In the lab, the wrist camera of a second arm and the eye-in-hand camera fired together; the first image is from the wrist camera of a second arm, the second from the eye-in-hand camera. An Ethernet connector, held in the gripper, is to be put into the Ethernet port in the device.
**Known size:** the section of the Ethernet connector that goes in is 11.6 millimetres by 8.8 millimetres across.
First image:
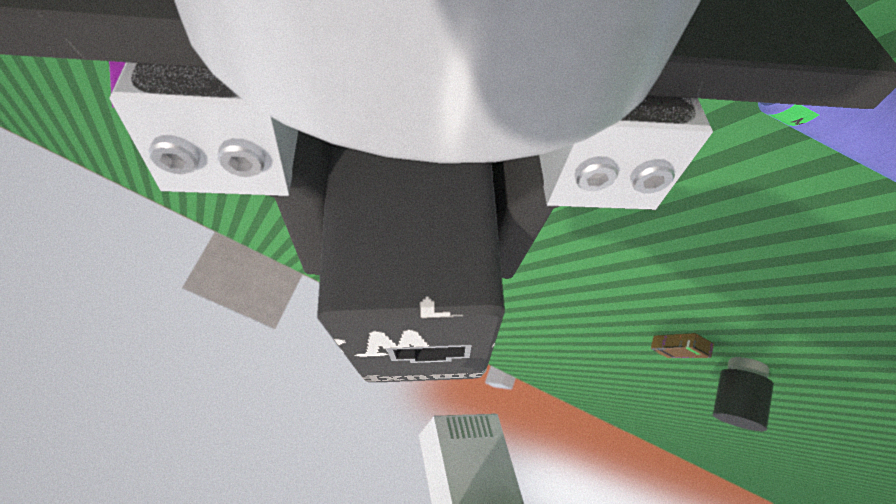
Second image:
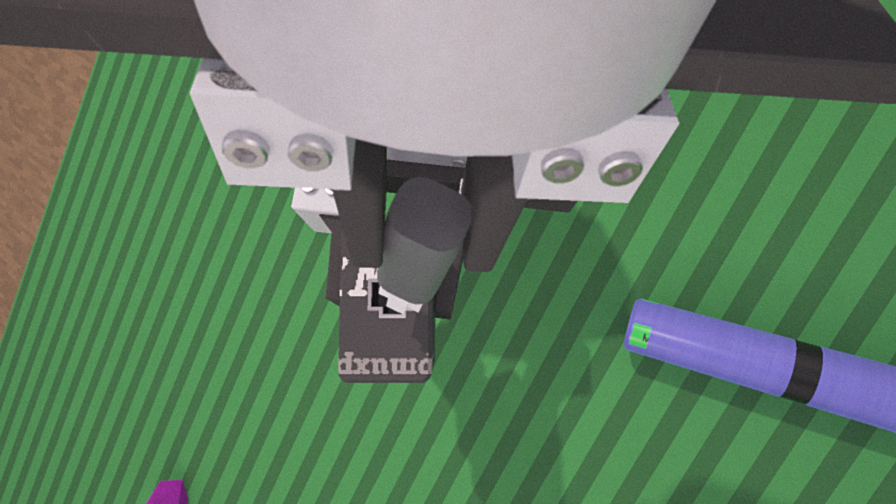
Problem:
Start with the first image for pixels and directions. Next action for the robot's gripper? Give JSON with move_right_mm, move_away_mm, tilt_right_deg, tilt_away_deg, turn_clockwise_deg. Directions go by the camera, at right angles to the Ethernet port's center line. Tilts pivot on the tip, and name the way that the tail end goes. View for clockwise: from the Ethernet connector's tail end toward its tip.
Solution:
{"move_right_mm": -4.4, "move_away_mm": 0.3, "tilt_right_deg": -10, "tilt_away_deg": 16, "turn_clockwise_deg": -25}
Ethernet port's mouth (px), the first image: [429, 353]
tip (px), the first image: [458, 423]
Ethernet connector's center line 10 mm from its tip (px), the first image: [473, 485]
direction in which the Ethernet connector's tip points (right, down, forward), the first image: [-0.21, -0.74, 0.64]
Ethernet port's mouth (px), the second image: [392, 294]
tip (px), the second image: [403, 292]
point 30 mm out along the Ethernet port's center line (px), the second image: [378, 292]
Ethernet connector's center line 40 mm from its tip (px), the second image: [424, 234]
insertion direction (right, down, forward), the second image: [0.01, 0.10, 1.00]
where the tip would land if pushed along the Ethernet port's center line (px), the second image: [407, 293]
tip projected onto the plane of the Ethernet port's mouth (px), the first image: [454, 351]

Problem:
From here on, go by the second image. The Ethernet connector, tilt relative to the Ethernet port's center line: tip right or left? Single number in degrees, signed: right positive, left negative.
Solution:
-10
